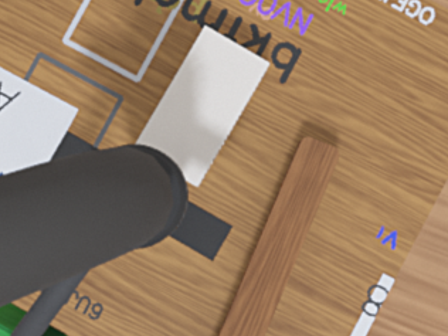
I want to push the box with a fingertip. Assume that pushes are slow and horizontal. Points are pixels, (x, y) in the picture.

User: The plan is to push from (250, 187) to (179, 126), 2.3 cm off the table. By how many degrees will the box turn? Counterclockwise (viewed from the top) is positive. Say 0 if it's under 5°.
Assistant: -37
